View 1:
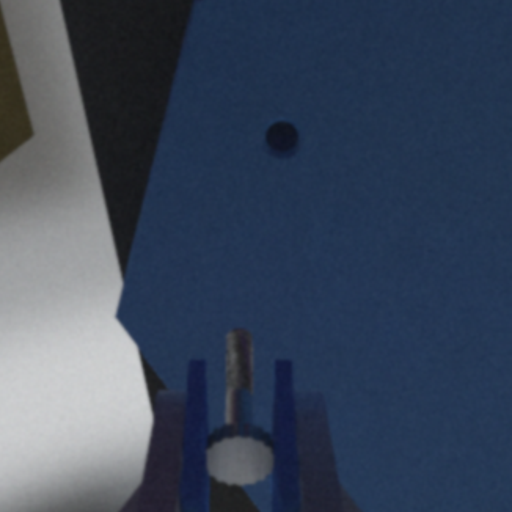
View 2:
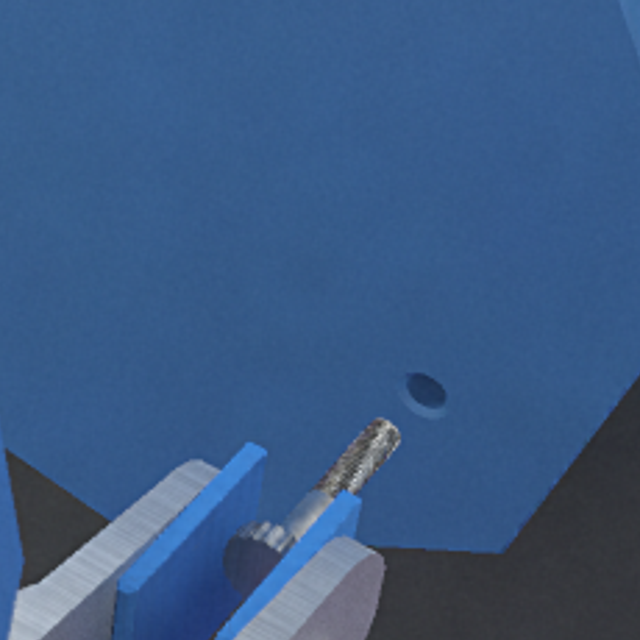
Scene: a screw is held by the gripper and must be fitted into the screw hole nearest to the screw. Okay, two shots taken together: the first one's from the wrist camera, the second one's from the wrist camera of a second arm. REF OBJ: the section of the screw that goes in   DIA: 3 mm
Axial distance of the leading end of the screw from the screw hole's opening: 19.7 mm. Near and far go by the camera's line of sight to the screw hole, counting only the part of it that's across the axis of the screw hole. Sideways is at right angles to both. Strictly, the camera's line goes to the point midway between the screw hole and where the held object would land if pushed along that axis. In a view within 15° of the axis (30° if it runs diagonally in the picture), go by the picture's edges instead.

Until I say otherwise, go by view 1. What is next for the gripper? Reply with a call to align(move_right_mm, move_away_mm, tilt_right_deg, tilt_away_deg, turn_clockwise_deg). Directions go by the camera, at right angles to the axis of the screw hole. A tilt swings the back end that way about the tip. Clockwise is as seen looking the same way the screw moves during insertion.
align(3.1, -16.3, -4, -4, 0)

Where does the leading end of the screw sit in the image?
(239, 336)

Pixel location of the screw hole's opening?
(281, 138)

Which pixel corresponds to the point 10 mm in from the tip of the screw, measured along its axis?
(239, 397)

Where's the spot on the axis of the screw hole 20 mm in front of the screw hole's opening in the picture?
(277, 216)

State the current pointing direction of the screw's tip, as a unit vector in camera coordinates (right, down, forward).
[0.00, -0.63, 0.77]

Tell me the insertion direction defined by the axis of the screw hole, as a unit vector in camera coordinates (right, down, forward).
[0.06, -0.57, 0.82]

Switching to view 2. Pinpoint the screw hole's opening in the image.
(423, 395)

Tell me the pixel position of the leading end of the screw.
(385, 432)

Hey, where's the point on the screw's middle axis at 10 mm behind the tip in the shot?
(322, 504)

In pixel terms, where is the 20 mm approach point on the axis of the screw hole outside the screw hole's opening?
(322, 541)

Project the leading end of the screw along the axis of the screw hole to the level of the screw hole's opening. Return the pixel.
(486, 288)

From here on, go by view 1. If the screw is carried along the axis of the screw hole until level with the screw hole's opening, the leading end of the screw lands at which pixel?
(248, 250)
